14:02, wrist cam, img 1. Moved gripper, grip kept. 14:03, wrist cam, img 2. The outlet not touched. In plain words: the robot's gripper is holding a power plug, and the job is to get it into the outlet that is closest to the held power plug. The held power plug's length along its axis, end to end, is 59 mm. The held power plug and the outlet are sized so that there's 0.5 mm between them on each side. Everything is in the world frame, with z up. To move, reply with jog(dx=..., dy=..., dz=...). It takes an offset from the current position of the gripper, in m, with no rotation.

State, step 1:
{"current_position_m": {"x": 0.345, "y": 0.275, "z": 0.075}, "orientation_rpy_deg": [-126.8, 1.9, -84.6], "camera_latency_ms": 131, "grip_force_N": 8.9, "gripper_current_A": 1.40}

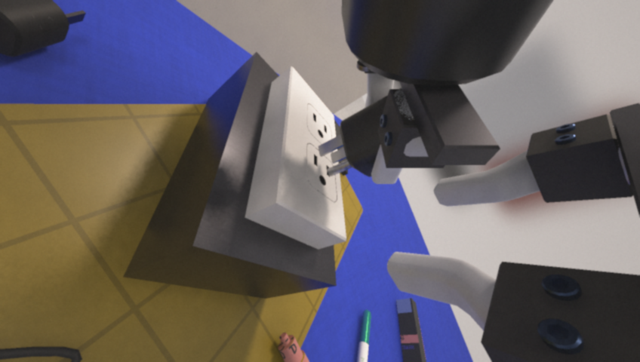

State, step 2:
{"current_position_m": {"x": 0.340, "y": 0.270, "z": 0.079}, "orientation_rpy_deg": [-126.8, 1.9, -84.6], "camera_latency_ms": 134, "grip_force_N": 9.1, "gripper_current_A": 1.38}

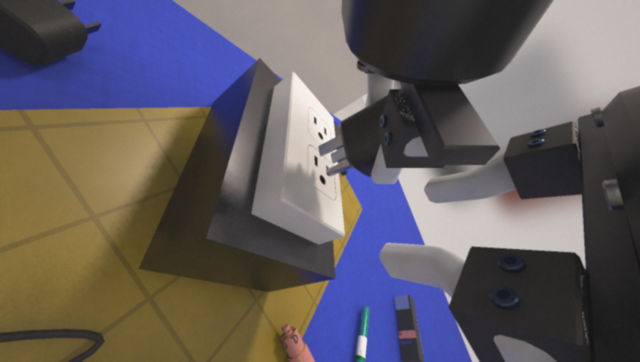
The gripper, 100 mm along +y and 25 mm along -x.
jog(dx=-0.025, dy=0.100, dz=0.000)
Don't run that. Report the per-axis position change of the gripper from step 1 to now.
{"x": -0.005, "y": -0.005, "z": 0.004}
